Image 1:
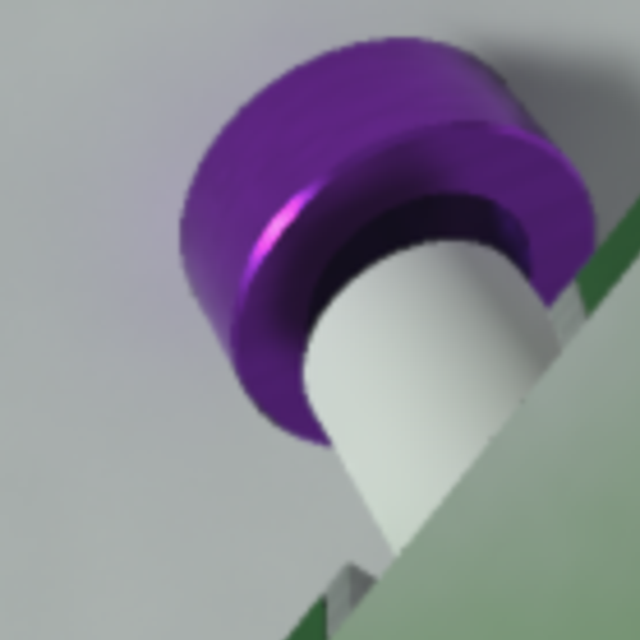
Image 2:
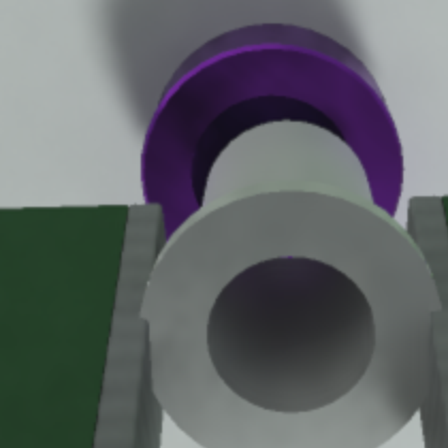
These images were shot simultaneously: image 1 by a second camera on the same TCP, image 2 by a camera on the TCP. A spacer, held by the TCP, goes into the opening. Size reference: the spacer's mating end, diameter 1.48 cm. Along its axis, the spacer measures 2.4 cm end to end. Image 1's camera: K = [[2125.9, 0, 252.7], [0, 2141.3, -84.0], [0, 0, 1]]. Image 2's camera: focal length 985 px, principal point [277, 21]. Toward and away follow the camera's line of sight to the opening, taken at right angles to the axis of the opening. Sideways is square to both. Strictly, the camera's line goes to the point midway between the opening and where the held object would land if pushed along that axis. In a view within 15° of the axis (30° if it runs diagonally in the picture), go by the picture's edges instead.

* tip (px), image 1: [419, 343]
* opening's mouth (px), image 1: [421, 295]
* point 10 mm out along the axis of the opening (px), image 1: [491, 400]
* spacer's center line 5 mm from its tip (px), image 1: [453, 397]
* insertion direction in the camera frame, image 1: [-0.34, -0.46, 0.82]
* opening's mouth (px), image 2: [272, 173]
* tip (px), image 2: [287, 200]
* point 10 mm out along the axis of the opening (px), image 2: [271, 214]
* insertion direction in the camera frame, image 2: [0.00, -0.18, 0.98]
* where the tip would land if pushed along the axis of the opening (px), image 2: [286, 185]
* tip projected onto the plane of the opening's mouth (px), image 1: [394, 306]
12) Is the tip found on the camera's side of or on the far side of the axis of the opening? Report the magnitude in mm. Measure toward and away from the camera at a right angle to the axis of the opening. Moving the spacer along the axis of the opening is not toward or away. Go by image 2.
far side, 1.2 mm
